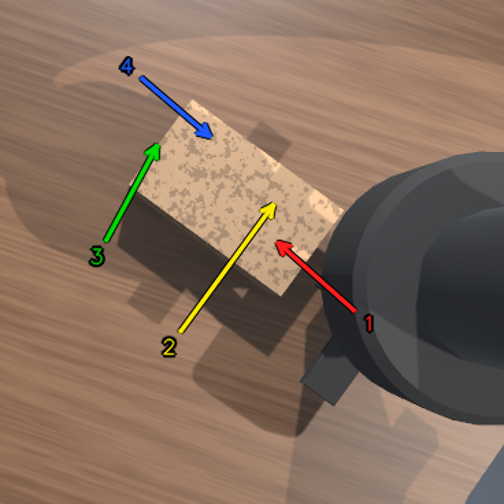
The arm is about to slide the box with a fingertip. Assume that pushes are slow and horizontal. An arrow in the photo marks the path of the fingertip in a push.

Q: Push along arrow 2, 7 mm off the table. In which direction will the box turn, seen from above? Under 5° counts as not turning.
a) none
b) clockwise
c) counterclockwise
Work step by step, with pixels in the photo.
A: The push goes from [180, 331] to [273, 205].
In the photo, it goes mostly up.
The center of mass is at [232, 199].
The push's line passes right of the center of mass.
Pushing up, right of the center of mass, turns it counterclockwise.
Answer: c
